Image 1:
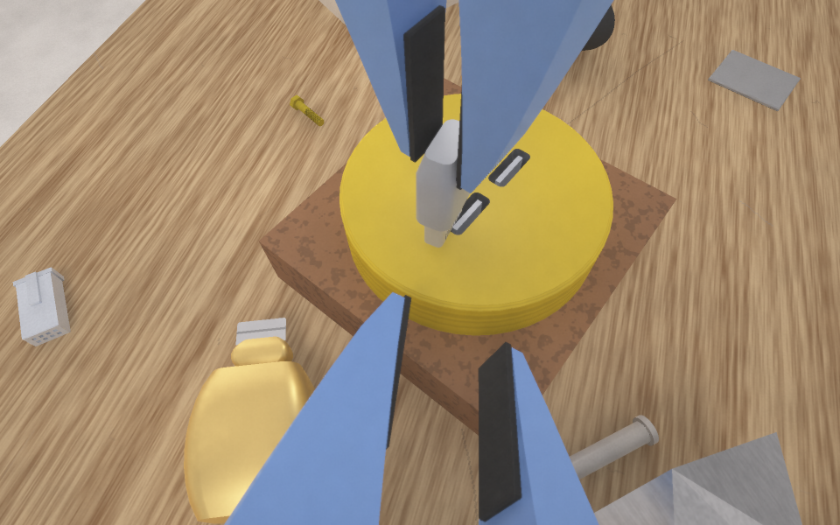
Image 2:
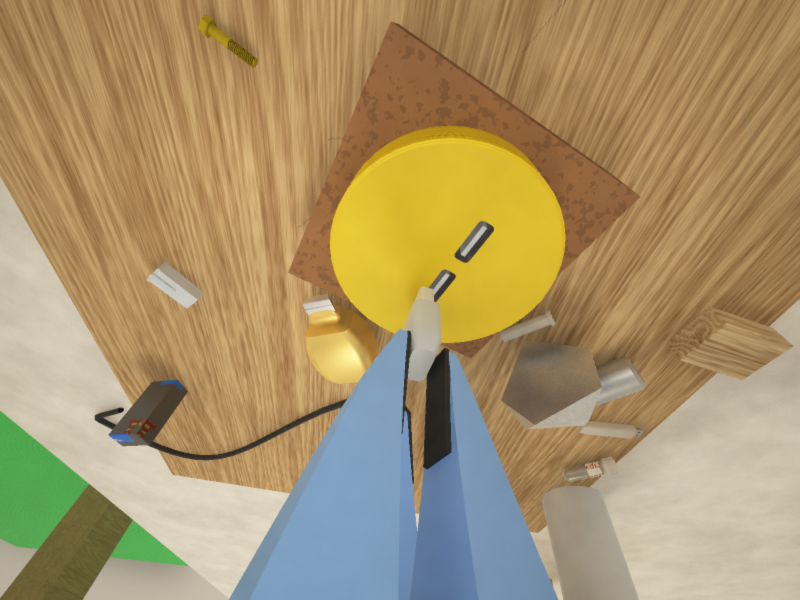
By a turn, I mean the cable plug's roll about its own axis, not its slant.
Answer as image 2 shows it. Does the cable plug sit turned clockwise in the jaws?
No
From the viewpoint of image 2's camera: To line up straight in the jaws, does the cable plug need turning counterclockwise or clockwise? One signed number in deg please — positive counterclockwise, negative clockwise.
-13
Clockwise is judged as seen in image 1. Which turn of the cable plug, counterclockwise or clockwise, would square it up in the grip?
Clockwise
